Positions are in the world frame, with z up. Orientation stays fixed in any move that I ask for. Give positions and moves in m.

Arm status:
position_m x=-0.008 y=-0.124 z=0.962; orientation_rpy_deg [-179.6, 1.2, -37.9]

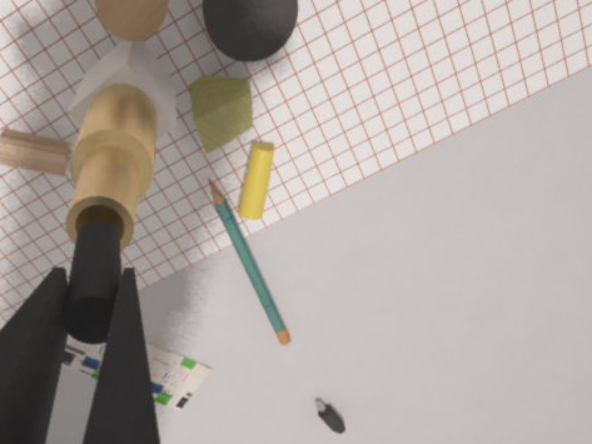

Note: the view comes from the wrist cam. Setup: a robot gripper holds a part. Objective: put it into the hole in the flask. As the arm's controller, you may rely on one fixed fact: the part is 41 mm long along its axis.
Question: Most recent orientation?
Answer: [-179.6, 1.2, -37.9]
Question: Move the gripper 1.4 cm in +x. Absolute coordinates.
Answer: x=0.006 y=-0.124 z=0.962
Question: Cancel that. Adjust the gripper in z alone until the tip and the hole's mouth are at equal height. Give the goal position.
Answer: x=-0.008 y=-0.124 z=0.955
